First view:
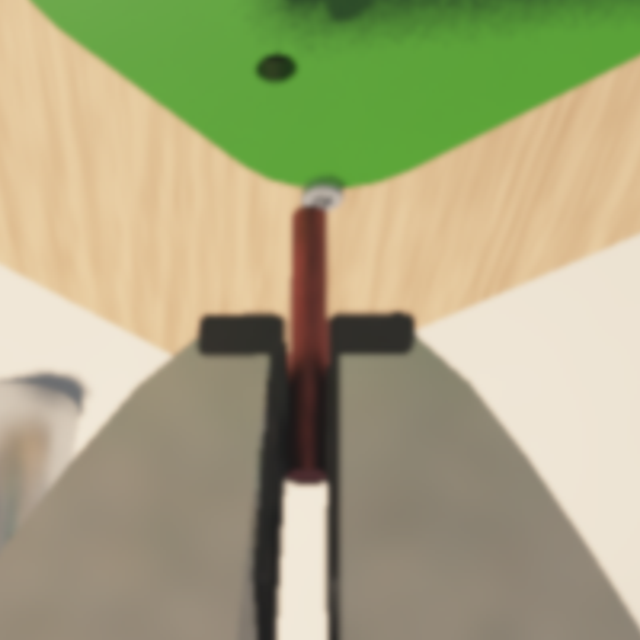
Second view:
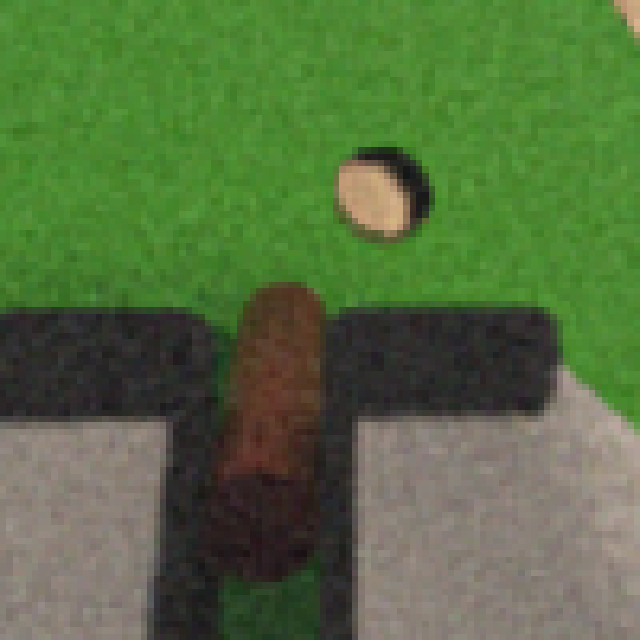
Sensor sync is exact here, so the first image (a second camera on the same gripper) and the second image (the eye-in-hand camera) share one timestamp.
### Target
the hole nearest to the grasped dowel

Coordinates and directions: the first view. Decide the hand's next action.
Swing the grasped dowel's rear end 5.3° right, pivoting on its tip. Move the grasped dowel 0.0024 m left and 0.0016 m to the far side. Then guide it straight in.
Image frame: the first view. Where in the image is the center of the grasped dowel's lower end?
[310, 215]
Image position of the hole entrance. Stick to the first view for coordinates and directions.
[277, 69]
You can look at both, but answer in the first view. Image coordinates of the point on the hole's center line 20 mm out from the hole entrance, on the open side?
[287, 182]
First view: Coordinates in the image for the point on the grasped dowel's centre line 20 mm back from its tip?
[308, 357]
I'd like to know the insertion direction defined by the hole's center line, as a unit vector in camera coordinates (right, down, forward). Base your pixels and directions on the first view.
[-0.09, -0.81, 0.59]
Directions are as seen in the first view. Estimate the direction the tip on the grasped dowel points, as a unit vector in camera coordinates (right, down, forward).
[0.00, -0.81, 0.59]
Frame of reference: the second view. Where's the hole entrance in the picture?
[381, 197]
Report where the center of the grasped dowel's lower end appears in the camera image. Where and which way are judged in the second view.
[285, 326]
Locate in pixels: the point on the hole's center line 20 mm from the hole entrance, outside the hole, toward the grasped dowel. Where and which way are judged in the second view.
[347, 266]
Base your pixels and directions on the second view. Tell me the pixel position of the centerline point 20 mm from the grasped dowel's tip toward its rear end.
[273, 429]
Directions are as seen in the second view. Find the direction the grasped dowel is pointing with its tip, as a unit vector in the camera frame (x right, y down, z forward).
[0.01, -0.13, 0.99]
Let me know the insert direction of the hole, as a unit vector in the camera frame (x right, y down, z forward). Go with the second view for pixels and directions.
[0.11, -0.14, 0.99]
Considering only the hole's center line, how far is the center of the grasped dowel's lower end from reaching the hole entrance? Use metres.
0.0268 m
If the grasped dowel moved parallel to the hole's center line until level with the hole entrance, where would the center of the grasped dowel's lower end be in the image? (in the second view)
[339, 224]
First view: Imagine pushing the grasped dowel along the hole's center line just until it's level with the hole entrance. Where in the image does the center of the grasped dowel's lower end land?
[293, 59]
